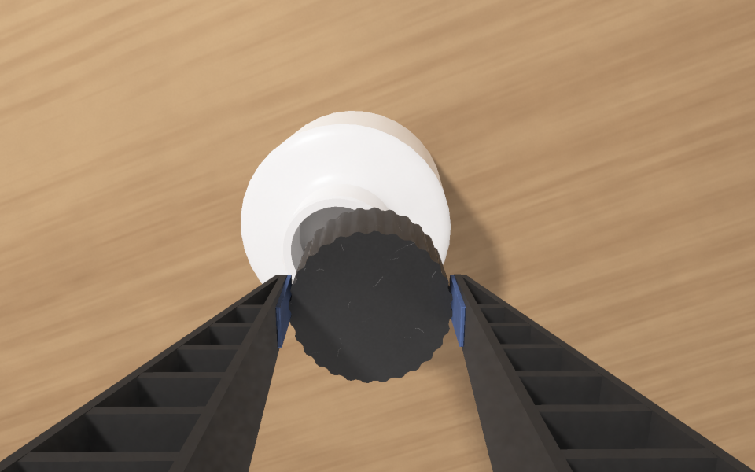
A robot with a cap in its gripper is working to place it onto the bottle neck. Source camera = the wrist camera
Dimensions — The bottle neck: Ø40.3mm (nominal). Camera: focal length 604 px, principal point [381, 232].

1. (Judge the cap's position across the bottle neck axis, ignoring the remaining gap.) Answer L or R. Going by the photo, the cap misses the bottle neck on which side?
R
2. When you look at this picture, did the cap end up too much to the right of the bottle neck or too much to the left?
right
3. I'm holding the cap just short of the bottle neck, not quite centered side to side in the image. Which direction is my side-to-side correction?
Leftward.
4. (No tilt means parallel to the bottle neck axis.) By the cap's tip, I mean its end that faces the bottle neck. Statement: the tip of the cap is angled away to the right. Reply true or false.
false
